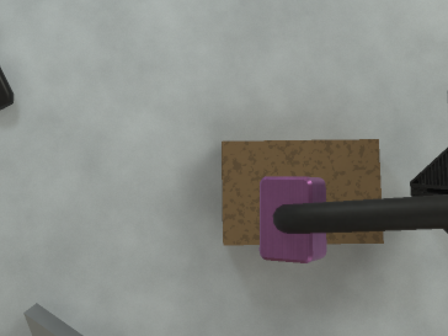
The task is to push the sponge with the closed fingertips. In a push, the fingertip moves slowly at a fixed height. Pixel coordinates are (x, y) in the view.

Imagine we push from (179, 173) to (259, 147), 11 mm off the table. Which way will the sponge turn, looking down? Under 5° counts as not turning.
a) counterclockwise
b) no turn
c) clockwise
c
